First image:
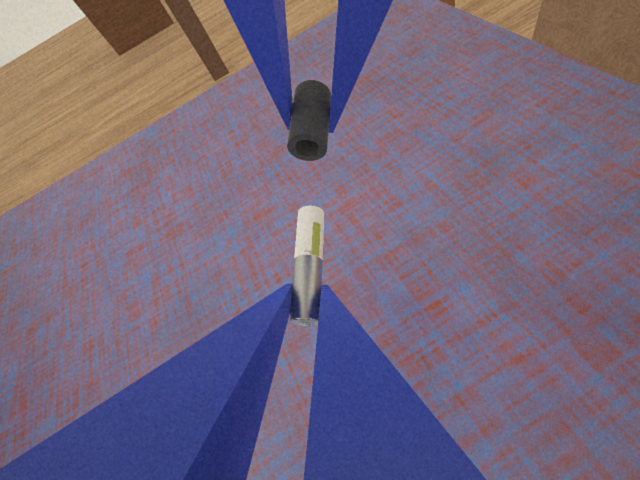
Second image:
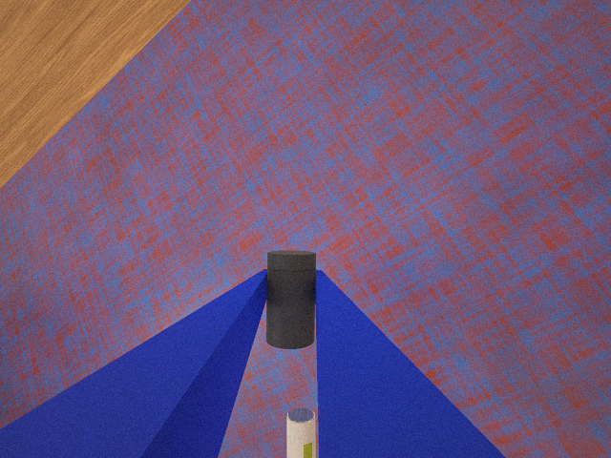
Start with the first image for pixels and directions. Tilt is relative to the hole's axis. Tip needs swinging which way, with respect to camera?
Toward the camera.
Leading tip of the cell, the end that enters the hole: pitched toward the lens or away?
Away
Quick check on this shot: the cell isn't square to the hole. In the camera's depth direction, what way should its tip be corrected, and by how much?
Toward the camera, 5°
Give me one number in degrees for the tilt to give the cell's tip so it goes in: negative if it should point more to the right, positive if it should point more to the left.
-2°
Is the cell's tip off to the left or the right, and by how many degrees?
The left, 2°
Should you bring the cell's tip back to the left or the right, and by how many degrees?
The right, 2°
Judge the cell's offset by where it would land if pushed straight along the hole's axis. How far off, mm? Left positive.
-4.3 mm
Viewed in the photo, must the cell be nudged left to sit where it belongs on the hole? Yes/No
Yes
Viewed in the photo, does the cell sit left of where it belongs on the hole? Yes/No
No
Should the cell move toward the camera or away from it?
toward
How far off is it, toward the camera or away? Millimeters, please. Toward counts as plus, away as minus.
-3.0 mm
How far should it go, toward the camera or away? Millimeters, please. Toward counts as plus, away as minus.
+3.0 mm
